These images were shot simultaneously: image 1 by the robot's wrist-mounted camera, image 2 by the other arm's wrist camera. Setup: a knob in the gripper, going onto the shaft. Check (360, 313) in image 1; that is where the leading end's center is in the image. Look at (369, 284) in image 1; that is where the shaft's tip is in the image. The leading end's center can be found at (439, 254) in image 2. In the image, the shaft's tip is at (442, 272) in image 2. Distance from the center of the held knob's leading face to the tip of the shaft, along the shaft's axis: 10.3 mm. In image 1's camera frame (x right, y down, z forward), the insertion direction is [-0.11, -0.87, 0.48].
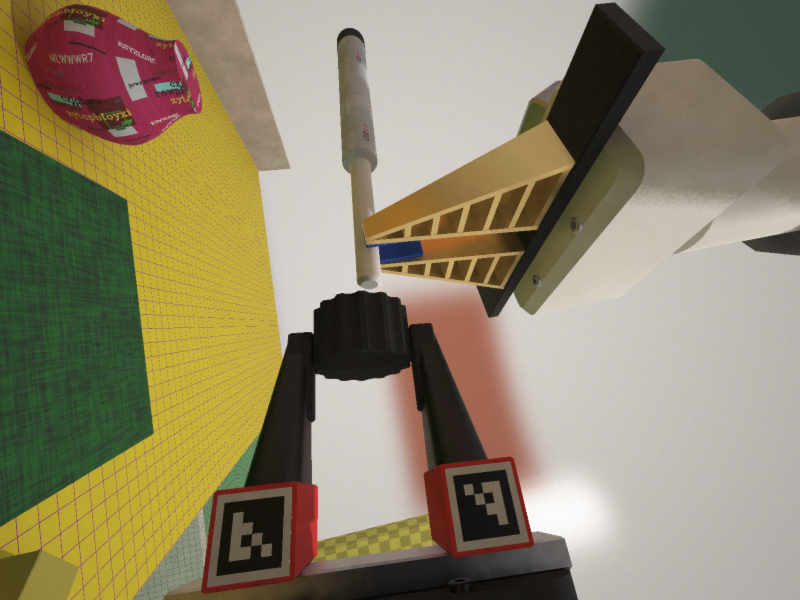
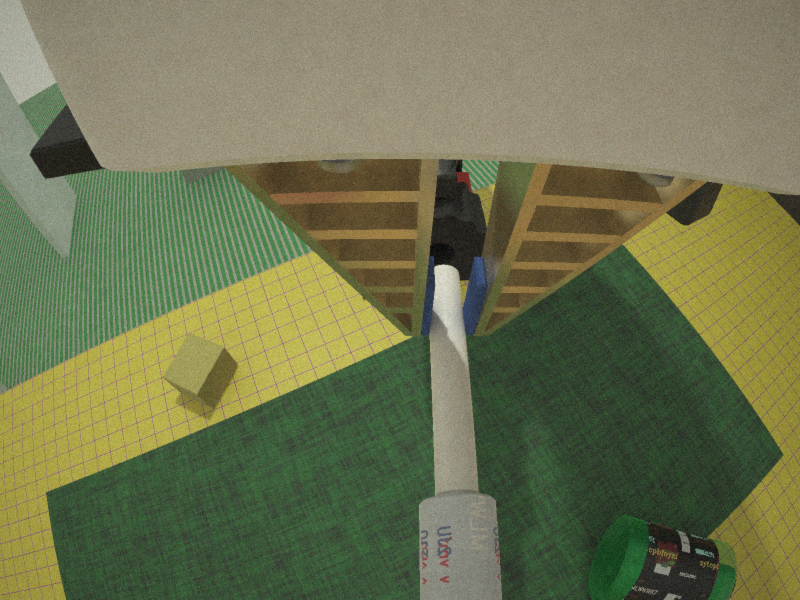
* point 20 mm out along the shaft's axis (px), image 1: (373, 340)
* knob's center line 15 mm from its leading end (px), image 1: (363, 358)
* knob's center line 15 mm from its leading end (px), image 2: (436, 219)
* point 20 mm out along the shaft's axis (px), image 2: (438, 222)
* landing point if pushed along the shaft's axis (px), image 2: (441, 281)
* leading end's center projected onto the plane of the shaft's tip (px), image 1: (358, 285)
